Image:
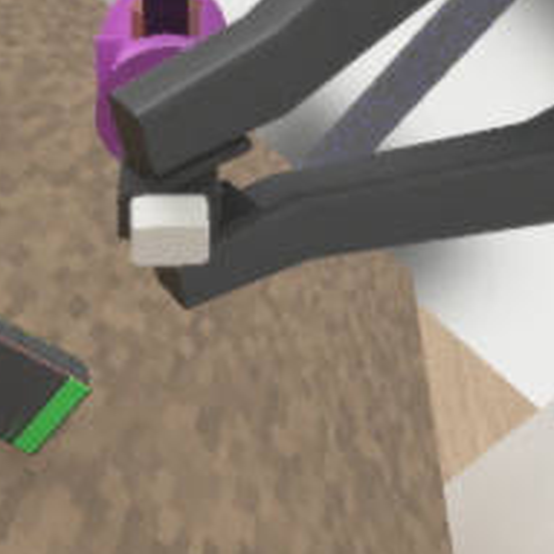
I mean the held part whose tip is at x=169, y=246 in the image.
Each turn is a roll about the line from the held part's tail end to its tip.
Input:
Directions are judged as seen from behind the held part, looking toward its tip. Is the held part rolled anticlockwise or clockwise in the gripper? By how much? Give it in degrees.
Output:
13 degrees anticlockwise
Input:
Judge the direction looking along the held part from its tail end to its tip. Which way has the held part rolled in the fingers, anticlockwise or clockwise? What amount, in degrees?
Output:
13 degrees anticlockwise
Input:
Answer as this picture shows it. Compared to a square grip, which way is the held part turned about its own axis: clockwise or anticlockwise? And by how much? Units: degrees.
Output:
13 degrees clockwise
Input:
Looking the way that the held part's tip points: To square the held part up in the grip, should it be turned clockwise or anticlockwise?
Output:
Clockwise
